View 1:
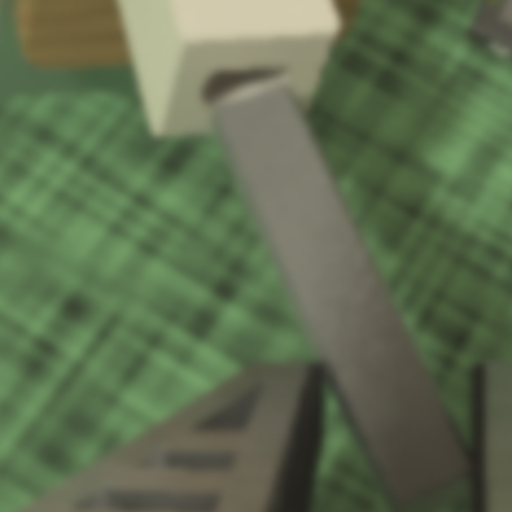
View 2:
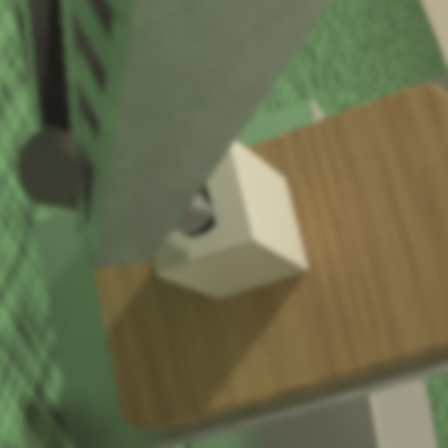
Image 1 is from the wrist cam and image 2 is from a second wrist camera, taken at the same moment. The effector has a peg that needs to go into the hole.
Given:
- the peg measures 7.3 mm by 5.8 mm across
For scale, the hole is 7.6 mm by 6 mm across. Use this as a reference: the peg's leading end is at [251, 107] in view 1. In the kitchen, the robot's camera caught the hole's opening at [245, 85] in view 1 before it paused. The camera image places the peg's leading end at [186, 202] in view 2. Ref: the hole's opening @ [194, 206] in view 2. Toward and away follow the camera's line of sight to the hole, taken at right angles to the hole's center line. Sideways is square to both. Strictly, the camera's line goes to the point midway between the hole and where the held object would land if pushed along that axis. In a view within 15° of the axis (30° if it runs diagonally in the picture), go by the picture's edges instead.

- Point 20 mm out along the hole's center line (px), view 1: [310, 292]
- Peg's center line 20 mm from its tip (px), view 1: [347, 312]
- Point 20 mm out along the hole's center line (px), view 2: [125, 167]
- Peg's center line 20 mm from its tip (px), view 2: [120, 184]
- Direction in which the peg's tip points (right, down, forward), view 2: [0.50, 0.13, 0.86]
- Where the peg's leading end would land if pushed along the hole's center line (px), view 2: [193, 206]
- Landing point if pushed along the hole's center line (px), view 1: [244, 86]
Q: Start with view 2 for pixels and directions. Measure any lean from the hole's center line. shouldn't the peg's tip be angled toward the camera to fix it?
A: yes
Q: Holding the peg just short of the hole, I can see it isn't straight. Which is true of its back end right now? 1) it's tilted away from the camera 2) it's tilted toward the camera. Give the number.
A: 2
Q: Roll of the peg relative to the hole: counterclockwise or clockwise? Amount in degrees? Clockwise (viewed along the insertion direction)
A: Counterclockwise, 19.6 degrees
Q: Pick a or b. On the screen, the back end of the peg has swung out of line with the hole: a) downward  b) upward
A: a
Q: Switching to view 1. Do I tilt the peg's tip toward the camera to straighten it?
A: No.
